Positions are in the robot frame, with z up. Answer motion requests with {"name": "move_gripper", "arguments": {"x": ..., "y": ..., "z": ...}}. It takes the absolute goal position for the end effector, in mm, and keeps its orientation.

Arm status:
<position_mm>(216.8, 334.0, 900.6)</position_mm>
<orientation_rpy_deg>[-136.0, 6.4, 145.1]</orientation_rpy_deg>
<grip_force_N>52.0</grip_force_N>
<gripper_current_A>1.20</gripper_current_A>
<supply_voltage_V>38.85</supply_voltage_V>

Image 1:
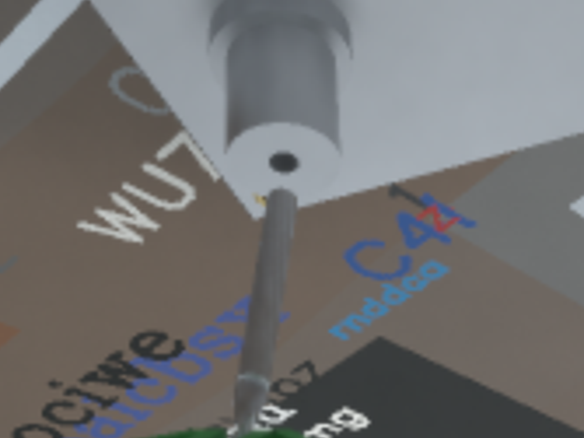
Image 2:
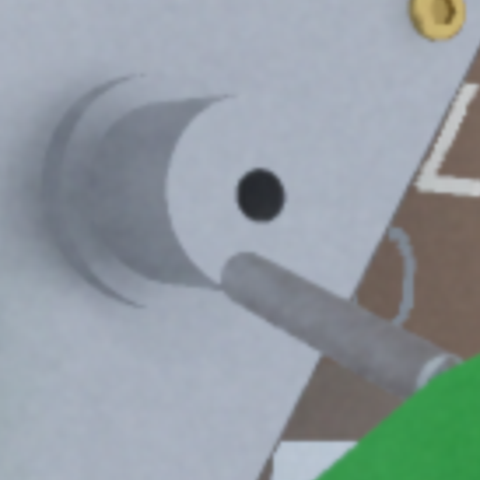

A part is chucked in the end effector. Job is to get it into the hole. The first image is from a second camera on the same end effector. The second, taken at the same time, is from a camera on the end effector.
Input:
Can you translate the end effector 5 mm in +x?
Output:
{"name": "move_gripper", "arguments": {"x": 221.8, "y": 334.0, "z": 900.6}}
